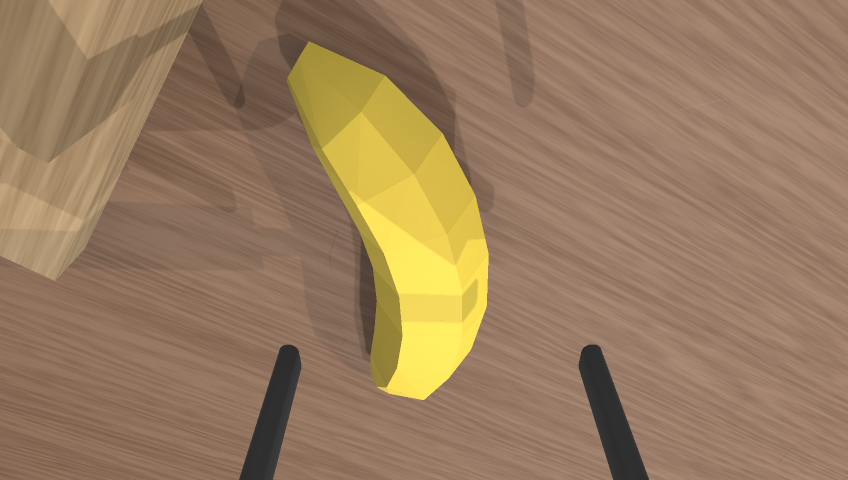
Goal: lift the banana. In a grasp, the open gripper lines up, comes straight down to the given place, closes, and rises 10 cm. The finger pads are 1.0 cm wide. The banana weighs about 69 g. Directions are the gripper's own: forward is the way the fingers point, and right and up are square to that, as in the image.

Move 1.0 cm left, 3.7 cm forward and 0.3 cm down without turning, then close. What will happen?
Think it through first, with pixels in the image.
Open fingertips: (292, 273) and (515, 272)
Their height above the table: 0.8 cm
Way in: clear.
The fingers overlap it by 2.2 cm from their tips.
Width at the pads: 3.4 cm
Once gripped, the pads press on it head-on.
Weight: about 69 g
Center of mass: (411, 260), 1.2 cm horizontally from the middle of where it's gripped
The pads can hold that.
Answer: It's held firmly, and lifts cleanly.
